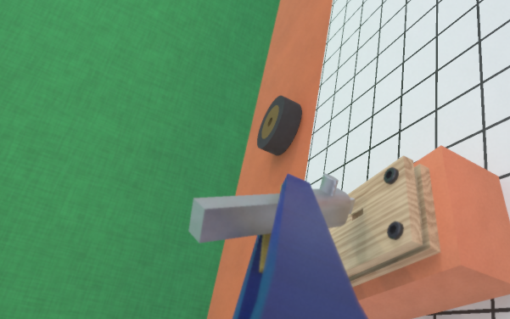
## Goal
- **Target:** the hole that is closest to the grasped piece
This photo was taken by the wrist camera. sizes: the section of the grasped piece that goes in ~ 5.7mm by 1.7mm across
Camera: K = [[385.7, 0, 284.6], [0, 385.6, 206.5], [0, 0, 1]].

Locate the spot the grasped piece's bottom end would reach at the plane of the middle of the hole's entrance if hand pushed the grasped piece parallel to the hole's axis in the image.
[362, 210]
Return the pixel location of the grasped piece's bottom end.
[351, 205]
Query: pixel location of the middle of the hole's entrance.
[356, 214]
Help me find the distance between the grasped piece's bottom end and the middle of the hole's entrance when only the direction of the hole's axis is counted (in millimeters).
5
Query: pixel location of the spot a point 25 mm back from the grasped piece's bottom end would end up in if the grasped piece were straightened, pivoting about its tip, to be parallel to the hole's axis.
[291, 181]
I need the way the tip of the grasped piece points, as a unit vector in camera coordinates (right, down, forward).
[0.78, -0.07, 0.63]
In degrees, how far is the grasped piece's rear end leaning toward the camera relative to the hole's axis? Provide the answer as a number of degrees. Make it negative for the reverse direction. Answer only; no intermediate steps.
+19
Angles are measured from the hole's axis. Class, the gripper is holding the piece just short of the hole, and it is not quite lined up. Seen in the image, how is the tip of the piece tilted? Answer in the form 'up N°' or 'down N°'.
up 18°
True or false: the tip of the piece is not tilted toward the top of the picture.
False
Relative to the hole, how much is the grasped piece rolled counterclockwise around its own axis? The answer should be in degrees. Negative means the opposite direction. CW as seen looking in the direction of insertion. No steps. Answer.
+41
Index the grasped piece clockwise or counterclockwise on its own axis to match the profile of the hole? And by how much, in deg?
41° clockwise
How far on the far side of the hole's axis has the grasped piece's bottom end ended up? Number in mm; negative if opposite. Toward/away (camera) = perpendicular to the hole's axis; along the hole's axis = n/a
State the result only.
-3
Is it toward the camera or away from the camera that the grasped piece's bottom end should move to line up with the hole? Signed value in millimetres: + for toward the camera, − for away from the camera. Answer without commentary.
-3
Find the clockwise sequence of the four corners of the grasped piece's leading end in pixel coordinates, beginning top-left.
[352, 197], [355, 199], [351, 213], [347, 211]
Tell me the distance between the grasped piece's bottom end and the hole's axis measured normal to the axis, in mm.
3
